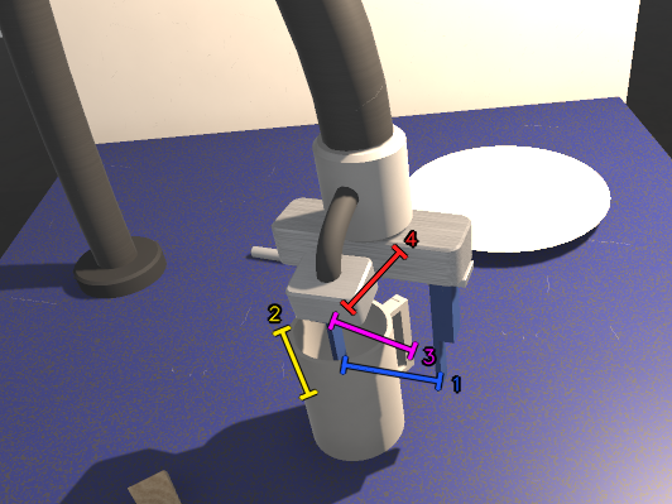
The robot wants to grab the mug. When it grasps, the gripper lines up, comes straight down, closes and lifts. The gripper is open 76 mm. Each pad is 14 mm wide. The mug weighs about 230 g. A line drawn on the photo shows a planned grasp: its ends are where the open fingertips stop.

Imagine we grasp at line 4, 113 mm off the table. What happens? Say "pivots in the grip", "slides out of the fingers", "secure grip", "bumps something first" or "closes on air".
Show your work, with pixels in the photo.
Open fingertips: (348, 307) and (399, 251)
Way in: clear.
Between the pads: nothing. They close 8 mm short of it.
Answer: closes on air
